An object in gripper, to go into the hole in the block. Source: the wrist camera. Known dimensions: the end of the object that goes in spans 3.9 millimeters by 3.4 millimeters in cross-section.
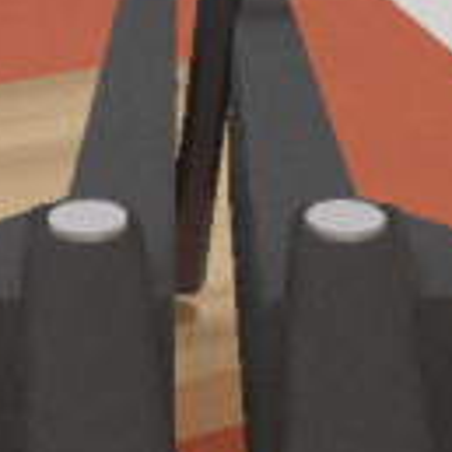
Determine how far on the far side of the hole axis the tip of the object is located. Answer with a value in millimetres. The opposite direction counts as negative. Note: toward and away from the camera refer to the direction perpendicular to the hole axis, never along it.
-2
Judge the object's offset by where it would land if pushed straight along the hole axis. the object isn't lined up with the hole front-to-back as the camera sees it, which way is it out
forward, toward the camera
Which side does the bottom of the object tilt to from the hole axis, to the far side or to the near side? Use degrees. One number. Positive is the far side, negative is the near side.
0
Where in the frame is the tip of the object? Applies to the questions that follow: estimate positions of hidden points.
(183, 286)
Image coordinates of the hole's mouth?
(179, 312)
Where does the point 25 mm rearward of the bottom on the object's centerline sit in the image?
(213, 54)
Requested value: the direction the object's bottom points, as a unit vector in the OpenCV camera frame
[-0.11, 0.91, 0.41]
